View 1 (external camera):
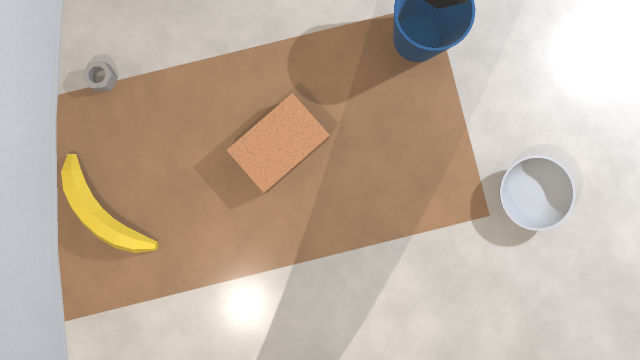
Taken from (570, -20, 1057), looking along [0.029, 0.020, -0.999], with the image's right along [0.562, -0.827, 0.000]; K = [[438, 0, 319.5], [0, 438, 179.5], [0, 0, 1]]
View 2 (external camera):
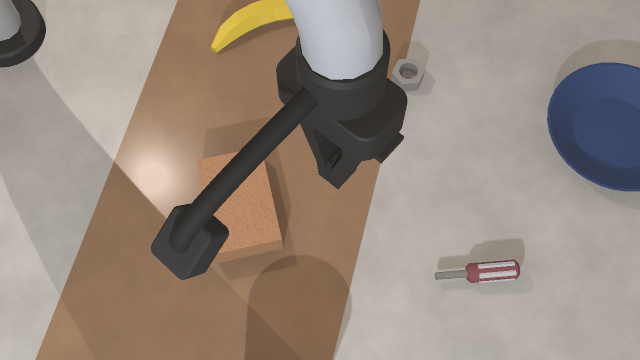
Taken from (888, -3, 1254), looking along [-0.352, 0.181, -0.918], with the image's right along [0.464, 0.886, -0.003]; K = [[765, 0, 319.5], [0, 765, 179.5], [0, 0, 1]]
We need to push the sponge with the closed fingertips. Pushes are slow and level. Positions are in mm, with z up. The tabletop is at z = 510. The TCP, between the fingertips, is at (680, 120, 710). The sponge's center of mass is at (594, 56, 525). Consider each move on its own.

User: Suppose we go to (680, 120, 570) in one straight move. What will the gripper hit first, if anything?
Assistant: Nothing

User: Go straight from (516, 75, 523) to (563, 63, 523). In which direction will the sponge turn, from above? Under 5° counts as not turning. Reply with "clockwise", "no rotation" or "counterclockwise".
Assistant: no rotation

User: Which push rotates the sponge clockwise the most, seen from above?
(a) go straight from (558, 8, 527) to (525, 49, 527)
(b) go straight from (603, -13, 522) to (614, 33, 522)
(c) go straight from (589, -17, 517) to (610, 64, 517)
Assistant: (a)
